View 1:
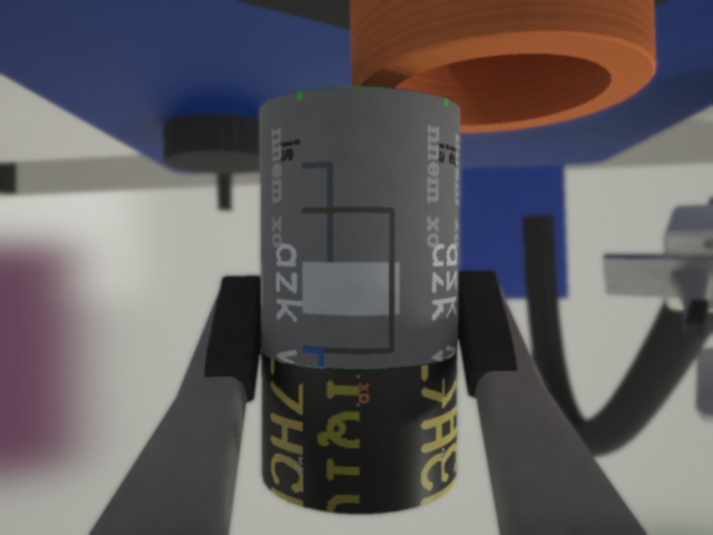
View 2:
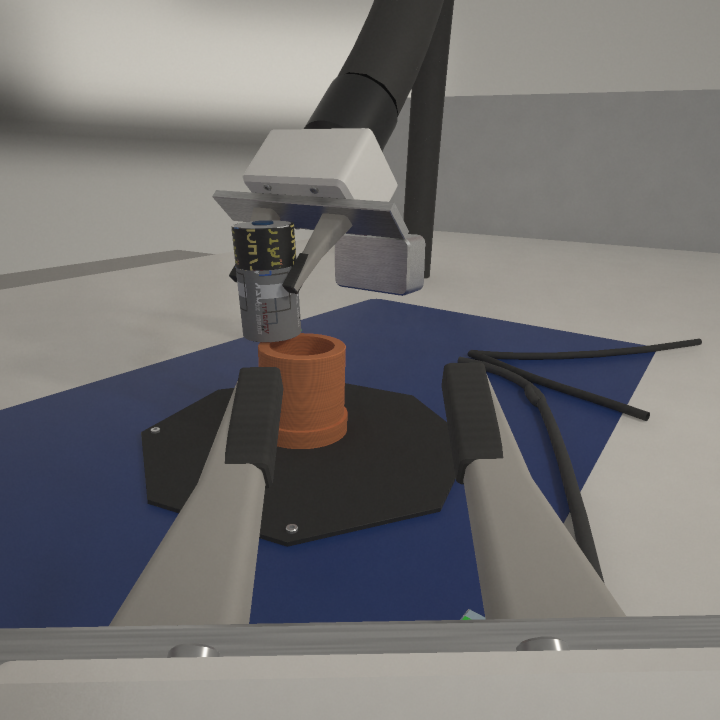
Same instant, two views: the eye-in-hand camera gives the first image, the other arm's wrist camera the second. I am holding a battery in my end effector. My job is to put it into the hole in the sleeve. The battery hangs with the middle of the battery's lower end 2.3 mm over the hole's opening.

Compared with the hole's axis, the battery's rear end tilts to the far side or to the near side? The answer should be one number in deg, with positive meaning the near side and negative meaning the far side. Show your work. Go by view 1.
Tip at [359, 111]
50 mm back along its center line: [359, 407]
If it were straight, that would be at [366, 413]
The difference has a component of 5.1 px to the far side
At about 1.5 px/mm, that's 5.1 / 1.5 = 3.4 mm
Its rear end leans asin(3.4 / 50) = 4° that way, so its tip points to the near side
Answer: -4

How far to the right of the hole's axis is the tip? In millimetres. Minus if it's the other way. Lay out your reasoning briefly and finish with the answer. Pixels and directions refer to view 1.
Tip at [359, 111], hole at [495, 95]
Gap along the axis ≈ 2.3 mm
Pushed straight in, it lands at [359, 97]
Its miss has a component of 135.7 px left
Scale that way ≈ 6.03 px/mm
Offset = 135.7 / 6.03 = 22.5 mm
Answer: -22.5

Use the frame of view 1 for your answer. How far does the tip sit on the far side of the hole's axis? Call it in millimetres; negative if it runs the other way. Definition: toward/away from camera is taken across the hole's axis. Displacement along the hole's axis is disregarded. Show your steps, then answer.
View 1: tip at [359, 111], hole at [495, 95]
View 2: tip at [272, 333], hole at [302, 345]
Let g be the gap along the axis, d the offset away from view 1's camera, and s the offset to the right in view 1
s ≈ -22.5 mm
In view 1 it looks 0.4 mm out along the axis: 0.95 g + 0.3 d + 0.03 s = 0.4
In view 2 it looks -16.9 mm across the axis (right is positive): -0.55 d + 0.84 s = -16.9
Solving: g = 2.3 mm, d = -3.6 mm
Answer: -3.6

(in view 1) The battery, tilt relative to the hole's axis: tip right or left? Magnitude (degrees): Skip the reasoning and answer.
2° right

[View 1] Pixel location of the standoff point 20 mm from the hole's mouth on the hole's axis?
[498, 214]

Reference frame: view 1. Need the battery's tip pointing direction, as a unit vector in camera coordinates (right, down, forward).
[0.00, -1.00, -0.04]

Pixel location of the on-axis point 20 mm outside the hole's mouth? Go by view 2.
[302, 309]

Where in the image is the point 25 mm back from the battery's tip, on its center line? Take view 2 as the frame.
[268, 290]

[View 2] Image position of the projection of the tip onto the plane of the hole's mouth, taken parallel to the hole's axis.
[272, 337]
